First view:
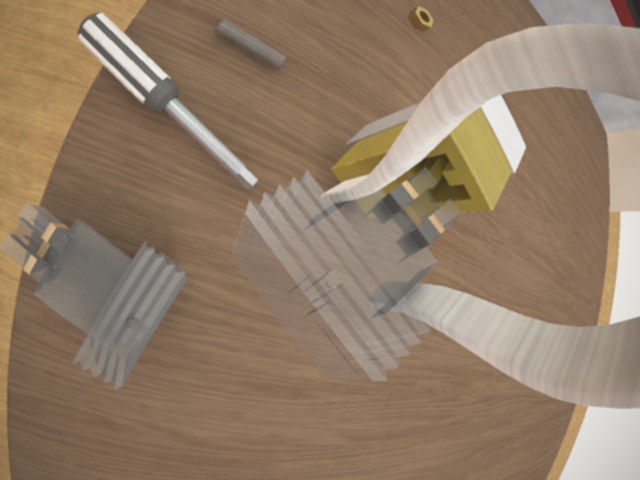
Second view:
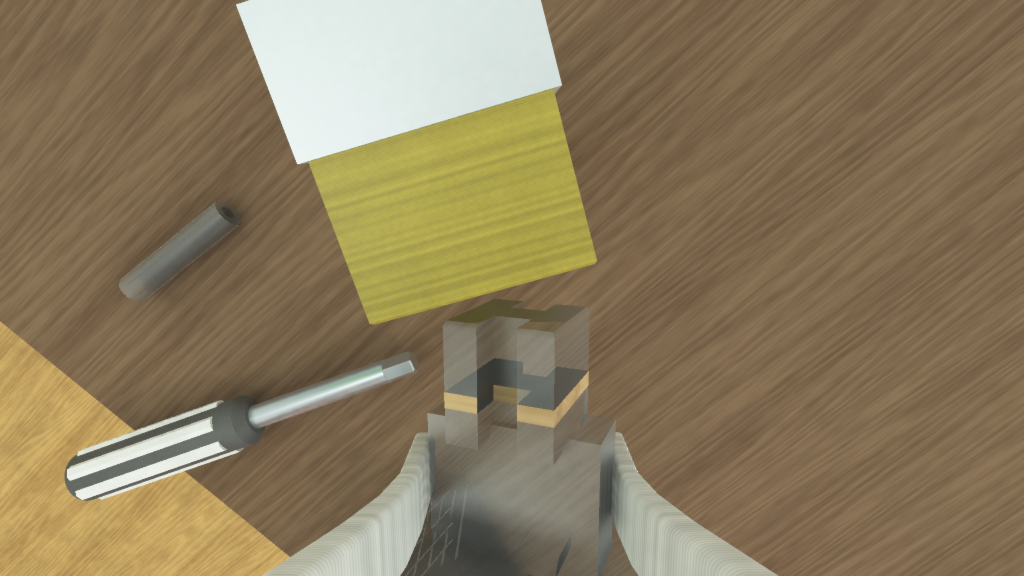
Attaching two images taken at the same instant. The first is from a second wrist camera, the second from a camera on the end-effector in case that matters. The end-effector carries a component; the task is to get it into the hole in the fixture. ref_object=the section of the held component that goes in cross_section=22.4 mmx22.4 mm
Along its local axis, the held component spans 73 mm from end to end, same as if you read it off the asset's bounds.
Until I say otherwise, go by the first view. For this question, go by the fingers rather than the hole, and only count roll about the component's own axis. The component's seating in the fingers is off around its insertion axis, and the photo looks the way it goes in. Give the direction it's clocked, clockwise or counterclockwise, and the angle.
counterclockwise, 23.0°
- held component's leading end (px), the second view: (520, 313)
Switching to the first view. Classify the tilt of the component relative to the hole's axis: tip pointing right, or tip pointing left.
right
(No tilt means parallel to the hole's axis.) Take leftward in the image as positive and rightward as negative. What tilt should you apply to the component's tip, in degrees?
10.5°
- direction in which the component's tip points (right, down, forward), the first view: [0.72, -0.49, 0.49]
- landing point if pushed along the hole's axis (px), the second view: (505, 262)
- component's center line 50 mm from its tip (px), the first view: (345, 268)
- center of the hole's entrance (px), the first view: (437, 180)
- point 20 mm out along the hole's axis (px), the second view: (519, 359)
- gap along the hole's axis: 10.8 mm
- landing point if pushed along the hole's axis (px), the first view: (439, 185)
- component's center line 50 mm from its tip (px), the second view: (520, 538)
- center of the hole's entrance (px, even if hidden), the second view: (491, 267)
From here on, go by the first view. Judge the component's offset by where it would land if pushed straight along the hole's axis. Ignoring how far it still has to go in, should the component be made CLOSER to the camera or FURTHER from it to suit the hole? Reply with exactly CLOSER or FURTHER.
CLOSER
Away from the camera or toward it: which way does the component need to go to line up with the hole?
toward
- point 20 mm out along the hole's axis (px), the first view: (415, 212)
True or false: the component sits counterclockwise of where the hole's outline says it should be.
True.
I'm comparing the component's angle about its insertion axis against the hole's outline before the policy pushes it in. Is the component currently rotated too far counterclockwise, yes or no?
Yes.
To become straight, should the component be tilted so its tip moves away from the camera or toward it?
It should be tilted so its tip moves toward the camera.
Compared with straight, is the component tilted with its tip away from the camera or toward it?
It's tilted with its tip away from the camera.
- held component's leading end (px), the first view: (428, 202)
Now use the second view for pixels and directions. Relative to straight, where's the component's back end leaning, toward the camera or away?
It's leaning toward the camera.
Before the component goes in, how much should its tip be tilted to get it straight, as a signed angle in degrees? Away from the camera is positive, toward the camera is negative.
-3.3°
